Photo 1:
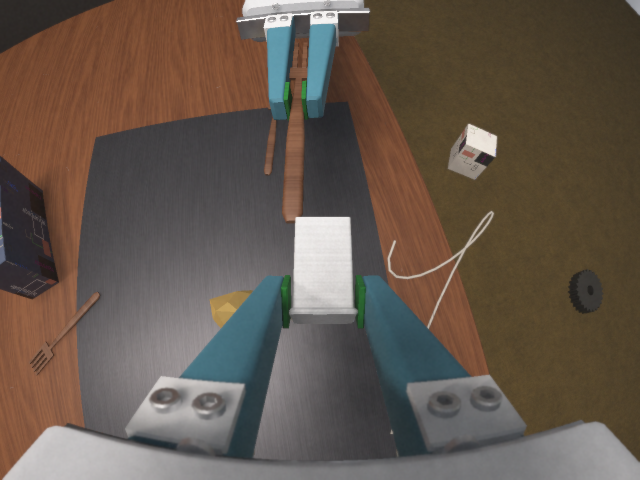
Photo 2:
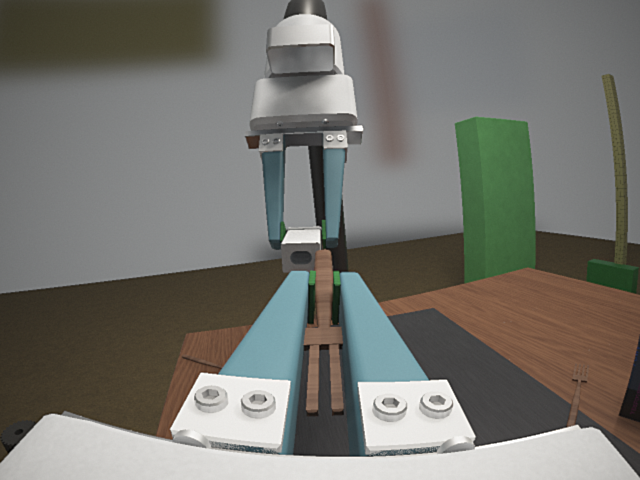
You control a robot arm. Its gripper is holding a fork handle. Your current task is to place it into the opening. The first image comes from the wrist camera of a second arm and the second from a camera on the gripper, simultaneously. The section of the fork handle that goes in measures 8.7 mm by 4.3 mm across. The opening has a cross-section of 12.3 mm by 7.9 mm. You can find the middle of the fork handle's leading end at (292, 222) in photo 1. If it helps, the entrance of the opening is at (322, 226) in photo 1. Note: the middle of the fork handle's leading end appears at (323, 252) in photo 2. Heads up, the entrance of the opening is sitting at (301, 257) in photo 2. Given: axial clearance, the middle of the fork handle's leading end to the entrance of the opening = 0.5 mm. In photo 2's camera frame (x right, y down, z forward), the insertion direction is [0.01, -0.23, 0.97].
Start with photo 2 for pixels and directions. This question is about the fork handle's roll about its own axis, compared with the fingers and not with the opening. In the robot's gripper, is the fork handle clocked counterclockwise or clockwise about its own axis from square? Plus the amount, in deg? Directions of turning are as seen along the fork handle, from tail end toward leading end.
counterclockwise, 4°
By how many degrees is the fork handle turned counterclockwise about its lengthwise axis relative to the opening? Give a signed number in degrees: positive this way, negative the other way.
1
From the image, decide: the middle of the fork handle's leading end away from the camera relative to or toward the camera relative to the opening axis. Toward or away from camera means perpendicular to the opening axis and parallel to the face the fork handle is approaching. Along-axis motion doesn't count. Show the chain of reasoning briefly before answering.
Photo 2: leading end at (323, 252), opening at (301, 257)
Photo 1: leading end at (292, 222), opening at (322, 226)
Let g be the gap along the axis, d the offset away from photo 2's camera, and s the offset to the right in photo 2
s ≈ 11.8 mm
In photo 2 it looks -5.8 mm out along the axis: 0.29 g + 0.95 d - 0.1 s = -5.8
In photo 1 it looks 1.9 mm out along the axis: 0.89 g - 0.44 d - 0.07 s = 1.9
Solving: g = 0.6 mm, d = -5.0 mm
Answer: toward
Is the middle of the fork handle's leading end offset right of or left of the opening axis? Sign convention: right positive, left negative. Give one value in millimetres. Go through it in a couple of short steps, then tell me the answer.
Leading end at (323, 252), opening at (301, 257)
Gap along the axis ≈ 0.5 mm
Pushed straight in, it lands at (323, 251)
Its miss has a component of 21.2 px right
Scale that way ≈ 1.79 px/mm
Offset = 21.2 / 1.79 = 11.8 mm
Answer: 11.8
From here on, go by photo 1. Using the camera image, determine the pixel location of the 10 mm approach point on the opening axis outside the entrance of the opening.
(322, 205)
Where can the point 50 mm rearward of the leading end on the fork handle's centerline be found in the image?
(296, 130)
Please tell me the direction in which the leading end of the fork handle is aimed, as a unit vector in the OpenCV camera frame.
[0.00, 0.91, -0.42]
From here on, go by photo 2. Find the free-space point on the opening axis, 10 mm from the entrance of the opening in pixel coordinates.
(299, 262)
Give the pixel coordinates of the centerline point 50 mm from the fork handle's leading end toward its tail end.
(323, 284)
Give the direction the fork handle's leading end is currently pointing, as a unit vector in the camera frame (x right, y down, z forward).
[0.01, -0.23, 0.97]
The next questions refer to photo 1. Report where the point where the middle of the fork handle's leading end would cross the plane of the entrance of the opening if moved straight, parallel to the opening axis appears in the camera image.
(292, 223)
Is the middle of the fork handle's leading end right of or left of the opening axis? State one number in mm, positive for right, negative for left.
-12.6
